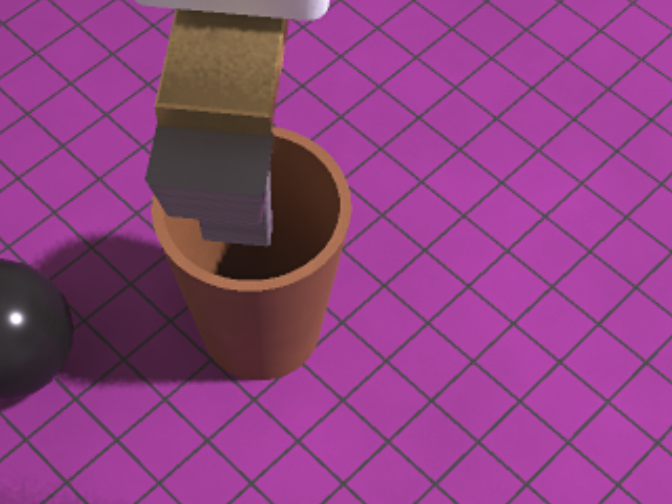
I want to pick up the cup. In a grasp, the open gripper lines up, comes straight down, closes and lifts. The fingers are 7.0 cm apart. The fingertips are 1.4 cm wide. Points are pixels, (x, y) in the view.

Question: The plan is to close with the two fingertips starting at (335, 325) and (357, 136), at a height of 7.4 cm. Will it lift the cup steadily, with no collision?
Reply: No
